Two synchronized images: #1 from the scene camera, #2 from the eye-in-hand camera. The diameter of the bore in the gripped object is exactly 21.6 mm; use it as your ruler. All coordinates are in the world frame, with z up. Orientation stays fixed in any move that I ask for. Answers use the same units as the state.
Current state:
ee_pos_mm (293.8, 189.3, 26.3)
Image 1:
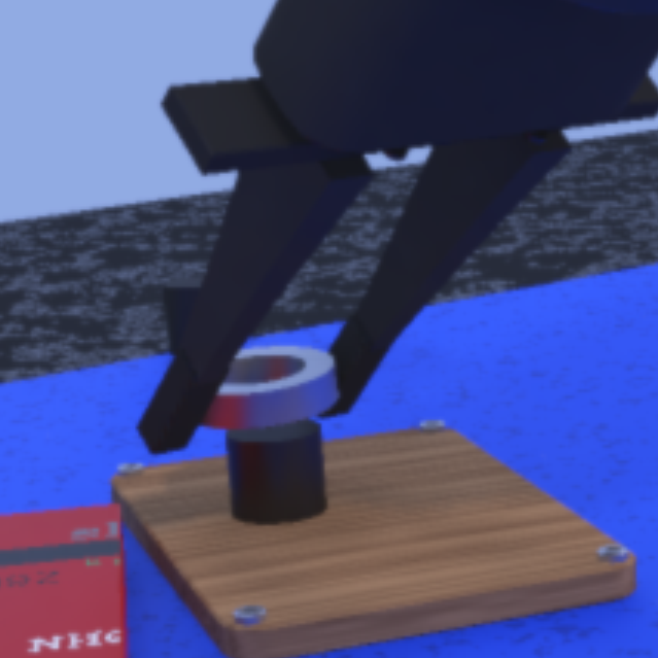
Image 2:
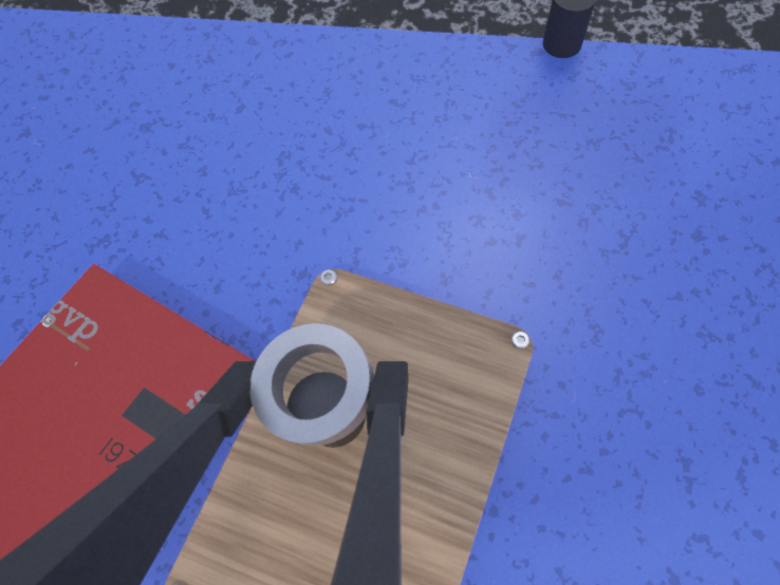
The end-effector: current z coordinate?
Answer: 26.3 mm
